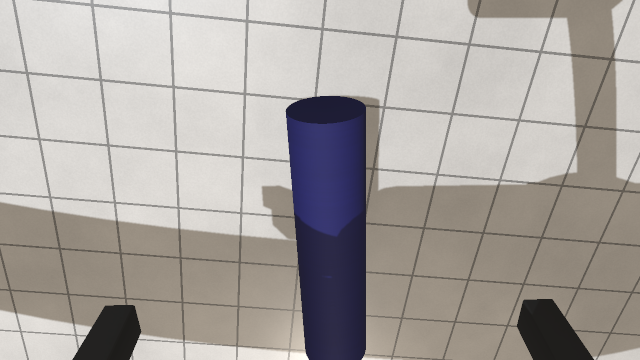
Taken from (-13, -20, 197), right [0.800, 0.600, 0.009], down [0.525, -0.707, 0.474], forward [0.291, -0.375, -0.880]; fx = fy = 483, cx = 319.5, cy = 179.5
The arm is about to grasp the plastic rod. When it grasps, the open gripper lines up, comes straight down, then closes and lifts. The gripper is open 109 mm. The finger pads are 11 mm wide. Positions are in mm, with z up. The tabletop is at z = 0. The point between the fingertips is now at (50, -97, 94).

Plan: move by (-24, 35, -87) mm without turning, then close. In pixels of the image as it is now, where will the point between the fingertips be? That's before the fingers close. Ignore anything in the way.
(329, 81)

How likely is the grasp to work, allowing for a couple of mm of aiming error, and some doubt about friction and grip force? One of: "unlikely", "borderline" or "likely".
unlikely

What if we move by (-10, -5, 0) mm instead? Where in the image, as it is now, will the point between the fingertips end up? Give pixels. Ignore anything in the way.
(289, 311)

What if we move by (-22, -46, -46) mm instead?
(209, 277)
